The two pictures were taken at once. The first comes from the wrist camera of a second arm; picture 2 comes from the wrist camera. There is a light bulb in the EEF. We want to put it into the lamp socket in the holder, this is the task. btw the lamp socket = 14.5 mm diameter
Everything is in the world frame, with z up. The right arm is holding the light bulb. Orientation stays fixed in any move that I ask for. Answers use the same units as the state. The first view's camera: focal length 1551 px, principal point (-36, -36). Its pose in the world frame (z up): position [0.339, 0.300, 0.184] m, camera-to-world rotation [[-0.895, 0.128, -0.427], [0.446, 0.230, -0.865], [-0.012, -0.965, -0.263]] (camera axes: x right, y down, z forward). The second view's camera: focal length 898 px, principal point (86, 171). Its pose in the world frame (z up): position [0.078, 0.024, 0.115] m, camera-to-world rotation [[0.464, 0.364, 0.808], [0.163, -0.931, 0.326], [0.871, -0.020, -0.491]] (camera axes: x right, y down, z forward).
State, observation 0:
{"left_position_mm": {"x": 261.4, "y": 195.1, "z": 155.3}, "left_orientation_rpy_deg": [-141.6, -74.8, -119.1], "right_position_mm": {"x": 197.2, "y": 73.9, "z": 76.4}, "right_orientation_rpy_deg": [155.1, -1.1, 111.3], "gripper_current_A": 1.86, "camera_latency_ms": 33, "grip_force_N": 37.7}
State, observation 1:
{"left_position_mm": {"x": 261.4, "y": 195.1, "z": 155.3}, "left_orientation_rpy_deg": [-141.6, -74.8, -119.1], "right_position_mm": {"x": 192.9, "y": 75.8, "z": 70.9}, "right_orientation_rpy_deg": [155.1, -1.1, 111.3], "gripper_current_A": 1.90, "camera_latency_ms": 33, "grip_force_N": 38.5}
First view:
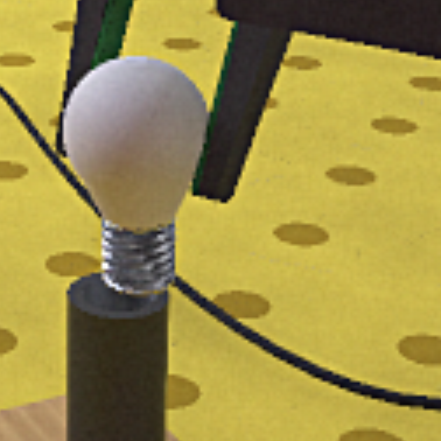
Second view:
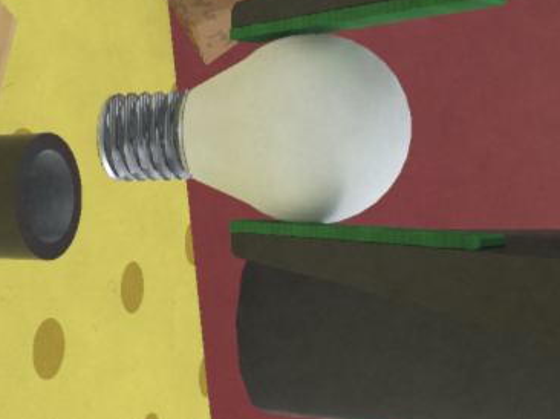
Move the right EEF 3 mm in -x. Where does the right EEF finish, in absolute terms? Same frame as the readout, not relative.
{"x": 189.9, "y": 75.8, "z": 70.9}
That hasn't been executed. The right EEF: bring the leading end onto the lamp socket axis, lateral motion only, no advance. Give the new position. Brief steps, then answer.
Now at {"x": 192.9, "y": 75.8, "z": 70.9}
Move by {"x": -1.8, "y": -10.3, "z": 0.0}
x: 192.9 - 1.8 = 191.1
y: 75.8 - 10.3 = 65.5
z: 70.9 + 0.0 = 70.9
Answer: {"x": 191.1, "y": 65.5, "z": 70.9}
